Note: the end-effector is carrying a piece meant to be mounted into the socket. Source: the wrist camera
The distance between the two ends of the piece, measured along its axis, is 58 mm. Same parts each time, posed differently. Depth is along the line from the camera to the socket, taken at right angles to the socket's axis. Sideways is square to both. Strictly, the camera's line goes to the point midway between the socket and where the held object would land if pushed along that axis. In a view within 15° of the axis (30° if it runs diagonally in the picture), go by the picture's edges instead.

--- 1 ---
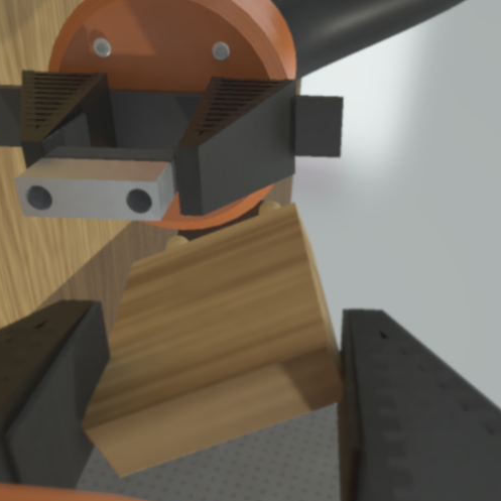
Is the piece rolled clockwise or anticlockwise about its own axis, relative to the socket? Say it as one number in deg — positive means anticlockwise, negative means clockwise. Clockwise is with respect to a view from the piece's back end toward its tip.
21
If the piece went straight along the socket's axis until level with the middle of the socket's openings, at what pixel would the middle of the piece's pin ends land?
(225, 224)

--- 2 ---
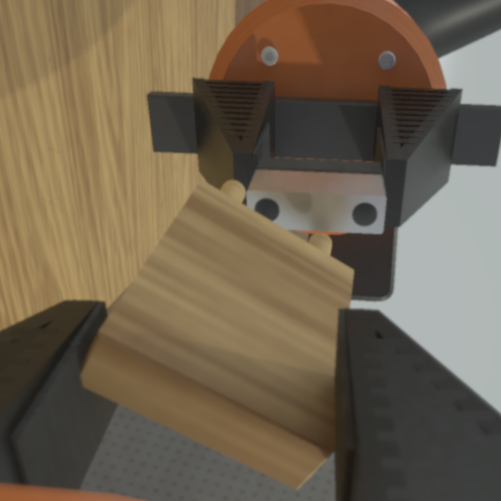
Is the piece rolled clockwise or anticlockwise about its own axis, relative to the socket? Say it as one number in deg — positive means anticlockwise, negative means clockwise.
-30
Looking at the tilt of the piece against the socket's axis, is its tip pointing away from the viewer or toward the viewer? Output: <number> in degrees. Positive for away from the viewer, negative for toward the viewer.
-4
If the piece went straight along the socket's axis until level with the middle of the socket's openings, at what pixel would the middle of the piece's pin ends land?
(279, 210)

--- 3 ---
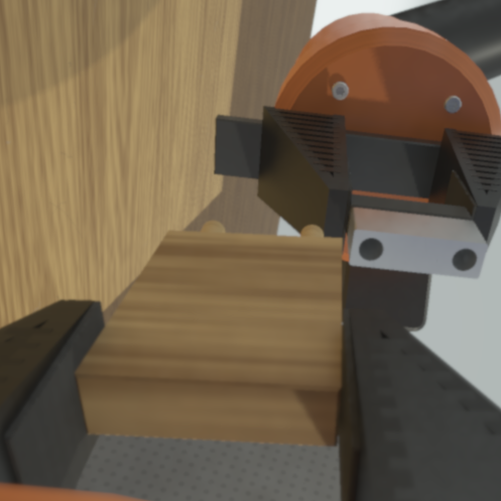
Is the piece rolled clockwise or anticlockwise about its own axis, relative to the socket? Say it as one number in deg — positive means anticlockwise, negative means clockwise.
5
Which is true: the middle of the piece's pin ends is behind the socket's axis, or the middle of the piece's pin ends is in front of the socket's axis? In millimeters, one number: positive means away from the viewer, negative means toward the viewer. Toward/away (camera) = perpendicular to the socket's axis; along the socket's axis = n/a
-8.5
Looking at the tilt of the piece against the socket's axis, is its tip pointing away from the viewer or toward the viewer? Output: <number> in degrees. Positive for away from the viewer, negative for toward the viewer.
0
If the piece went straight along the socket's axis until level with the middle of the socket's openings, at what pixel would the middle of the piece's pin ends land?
(263, 229)

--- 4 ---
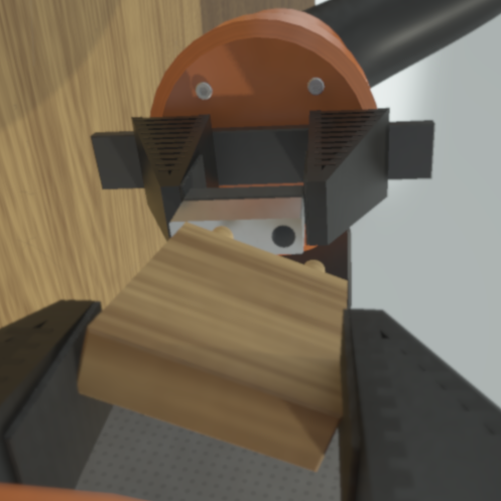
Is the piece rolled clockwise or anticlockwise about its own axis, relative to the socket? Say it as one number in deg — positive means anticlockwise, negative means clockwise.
-22
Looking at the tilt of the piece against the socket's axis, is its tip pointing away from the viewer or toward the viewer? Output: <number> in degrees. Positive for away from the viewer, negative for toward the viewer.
5
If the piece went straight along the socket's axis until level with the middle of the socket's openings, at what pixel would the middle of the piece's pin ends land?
(270, 241)

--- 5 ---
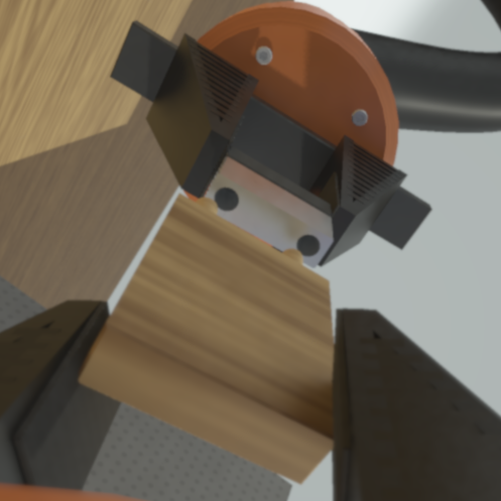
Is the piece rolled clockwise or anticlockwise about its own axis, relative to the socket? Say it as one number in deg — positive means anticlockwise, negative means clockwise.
-2
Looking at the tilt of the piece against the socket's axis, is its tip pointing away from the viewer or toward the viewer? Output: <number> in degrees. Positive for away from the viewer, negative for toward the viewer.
0
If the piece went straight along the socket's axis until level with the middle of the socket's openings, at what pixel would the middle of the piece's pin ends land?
(252, 221)

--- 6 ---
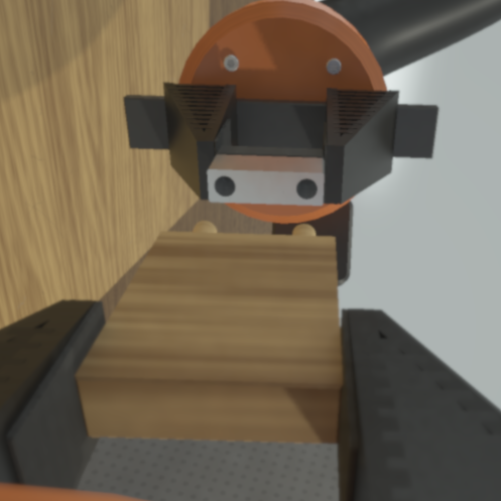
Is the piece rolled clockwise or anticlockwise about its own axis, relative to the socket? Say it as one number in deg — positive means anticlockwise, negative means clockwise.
0
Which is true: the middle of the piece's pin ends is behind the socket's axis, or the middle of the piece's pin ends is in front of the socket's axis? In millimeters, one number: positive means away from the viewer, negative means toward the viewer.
0.0
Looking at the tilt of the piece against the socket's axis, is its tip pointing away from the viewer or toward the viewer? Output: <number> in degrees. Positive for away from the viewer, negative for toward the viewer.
0
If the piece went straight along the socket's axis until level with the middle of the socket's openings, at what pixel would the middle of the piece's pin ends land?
(265, 187)

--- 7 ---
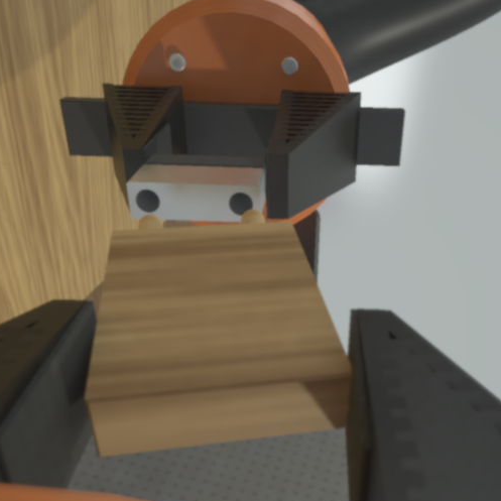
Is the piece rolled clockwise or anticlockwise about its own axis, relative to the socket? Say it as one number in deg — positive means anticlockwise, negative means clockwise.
0
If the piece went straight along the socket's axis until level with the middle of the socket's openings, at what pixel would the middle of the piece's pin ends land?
(210, 203)

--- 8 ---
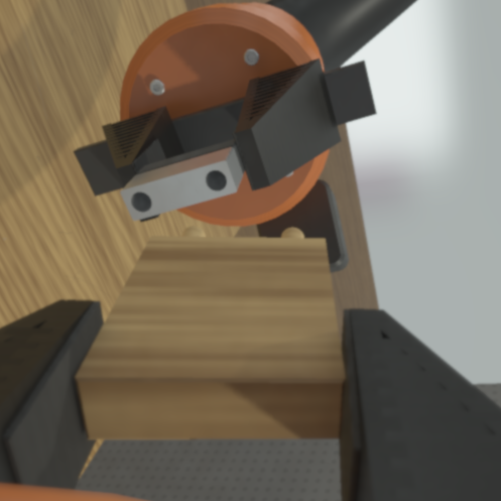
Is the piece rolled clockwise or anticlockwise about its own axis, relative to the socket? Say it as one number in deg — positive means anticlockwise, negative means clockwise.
-18
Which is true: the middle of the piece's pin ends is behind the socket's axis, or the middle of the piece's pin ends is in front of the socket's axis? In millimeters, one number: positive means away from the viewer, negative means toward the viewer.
-9.9
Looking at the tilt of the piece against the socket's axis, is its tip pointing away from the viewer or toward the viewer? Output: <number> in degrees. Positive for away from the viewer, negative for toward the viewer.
2
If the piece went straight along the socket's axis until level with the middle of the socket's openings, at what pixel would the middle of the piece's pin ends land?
(257, 190)
